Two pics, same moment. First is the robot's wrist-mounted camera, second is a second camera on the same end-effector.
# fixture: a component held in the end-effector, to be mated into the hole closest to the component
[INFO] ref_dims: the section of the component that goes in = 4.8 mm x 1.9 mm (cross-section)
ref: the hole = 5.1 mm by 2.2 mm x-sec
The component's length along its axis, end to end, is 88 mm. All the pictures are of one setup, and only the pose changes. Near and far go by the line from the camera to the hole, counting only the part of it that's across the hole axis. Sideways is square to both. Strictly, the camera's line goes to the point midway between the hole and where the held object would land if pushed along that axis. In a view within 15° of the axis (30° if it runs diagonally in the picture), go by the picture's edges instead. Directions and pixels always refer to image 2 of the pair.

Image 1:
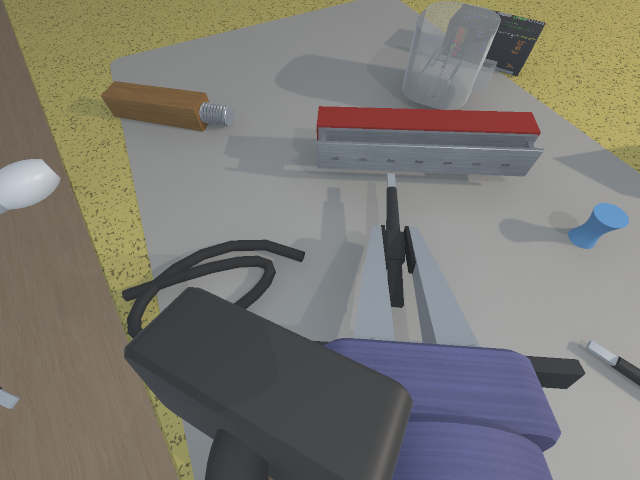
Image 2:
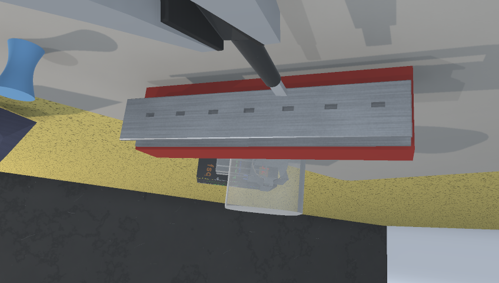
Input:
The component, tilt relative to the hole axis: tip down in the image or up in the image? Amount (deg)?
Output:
1.7 degrees down
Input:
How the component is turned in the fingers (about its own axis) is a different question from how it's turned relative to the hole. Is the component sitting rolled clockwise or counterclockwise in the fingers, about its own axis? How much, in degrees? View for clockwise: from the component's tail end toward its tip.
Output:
5.6 degrees clockwise
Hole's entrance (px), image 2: (288, 108)
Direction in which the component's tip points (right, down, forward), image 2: [0.36, 0.30, 0.88]

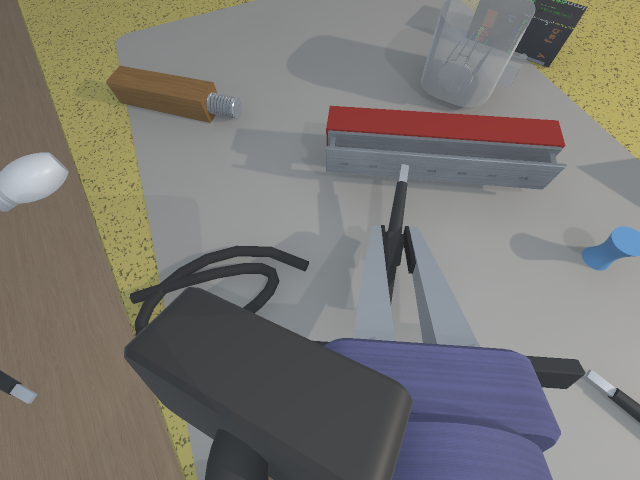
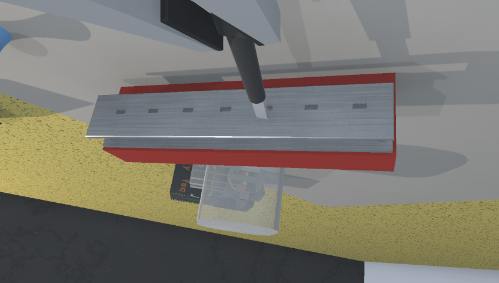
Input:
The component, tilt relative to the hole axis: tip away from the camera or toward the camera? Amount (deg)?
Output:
5.0 degrees toward
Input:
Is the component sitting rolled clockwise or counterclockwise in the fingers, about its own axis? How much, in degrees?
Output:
10.0 degrees clockwise
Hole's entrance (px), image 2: (266, 108)
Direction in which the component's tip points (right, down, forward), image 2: [0.20, 0.51, 0.83]

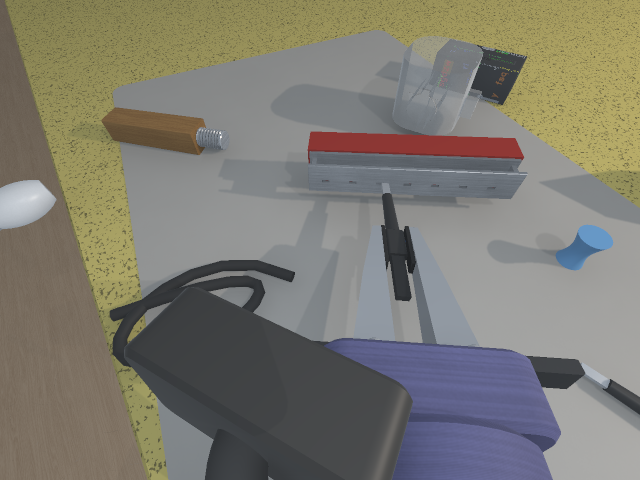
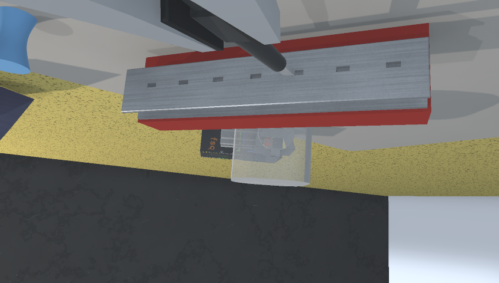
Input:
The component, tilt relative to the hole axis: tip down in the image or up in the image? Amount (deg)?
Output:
5.3 degrees up
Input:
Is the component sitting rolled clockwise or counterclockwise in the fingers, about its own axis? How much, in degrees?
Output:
6.1 degrees clockwise
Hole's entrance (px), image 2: (297, 72)
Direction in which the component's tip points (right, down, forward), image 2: [0.42, 0.10, 0.90]

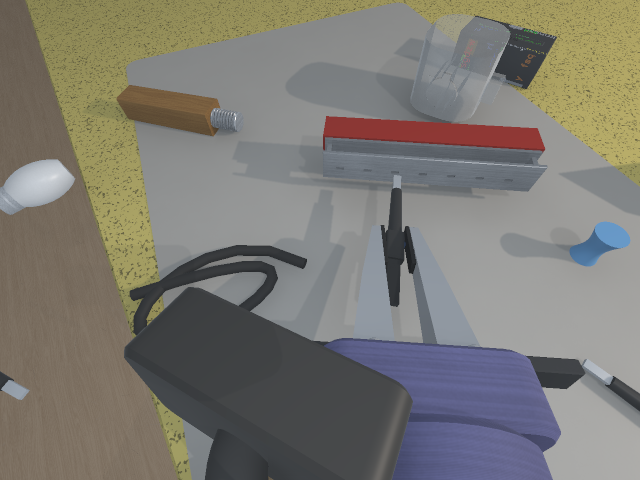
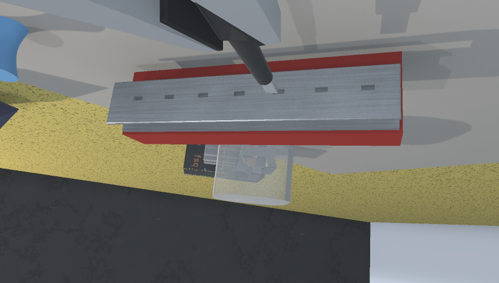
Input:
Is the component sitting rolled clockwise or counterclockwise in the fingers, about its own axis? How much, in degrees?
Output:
5.0 degrees clockwise
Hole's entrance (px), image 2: (278, 91)
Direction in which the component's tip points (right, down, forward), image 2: [0.29, 0.27, 0.92]

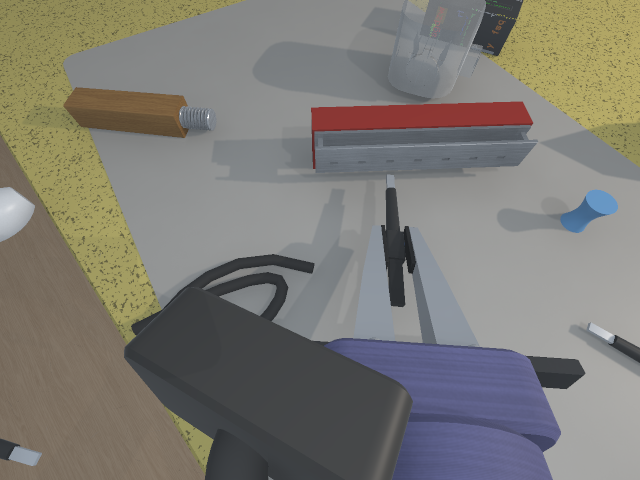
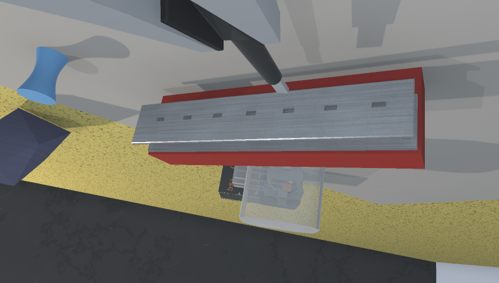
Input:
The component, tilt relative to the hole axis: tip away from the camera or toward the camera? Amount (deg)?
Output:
8.1 degrees away
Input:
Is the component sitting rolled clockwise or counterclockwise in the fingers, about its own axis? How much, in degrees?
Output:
6.9 degrees clockwise
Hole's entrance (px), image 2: (288, 110)
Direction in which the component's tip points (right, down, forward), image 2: [0.37, 0.27, 0.89]
